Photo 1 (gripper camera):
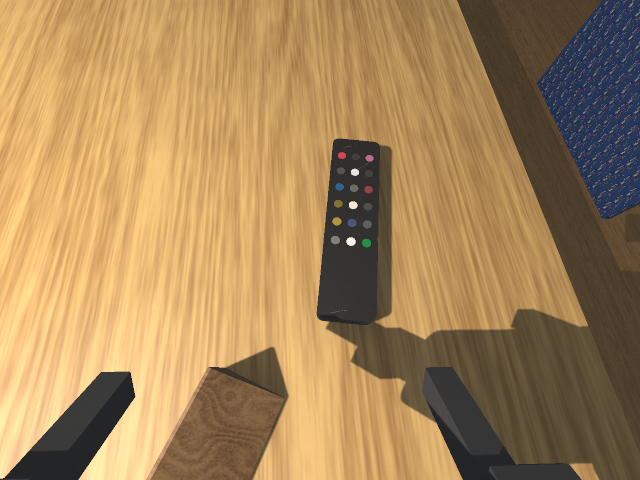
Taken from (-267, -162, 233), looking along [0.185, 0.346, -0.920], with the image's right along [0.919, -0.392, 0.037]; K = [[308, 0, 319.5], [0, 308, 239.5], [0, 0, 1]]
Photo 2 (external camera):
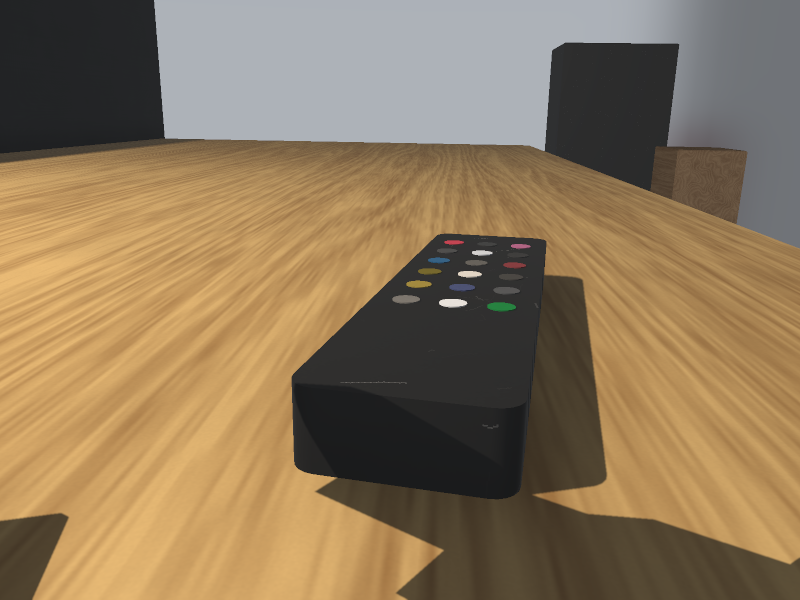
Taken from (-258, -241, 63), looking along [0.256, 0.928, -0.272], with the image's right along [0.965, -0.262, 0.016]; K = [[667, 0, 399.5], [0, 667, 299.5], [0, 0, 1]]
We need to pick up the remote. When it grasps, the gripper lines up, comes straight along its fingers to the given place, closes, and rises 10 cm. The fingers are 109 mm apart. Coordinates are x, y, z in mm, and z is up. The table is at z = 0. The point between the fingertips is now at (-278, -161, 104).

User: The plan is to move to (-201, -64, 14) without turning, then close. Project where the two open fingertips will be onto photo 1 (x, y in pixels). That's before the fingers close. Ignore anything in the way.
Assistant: (269, 213) and (404, 214)

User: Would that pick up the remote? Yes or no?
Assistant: Yes

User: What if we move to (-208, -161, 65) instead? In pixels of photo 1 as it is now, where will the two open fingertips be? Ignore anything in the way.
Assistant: (308, 322) and (508, 320)

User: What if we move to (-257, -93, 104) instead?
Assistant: (153, 212) and (387, 213)
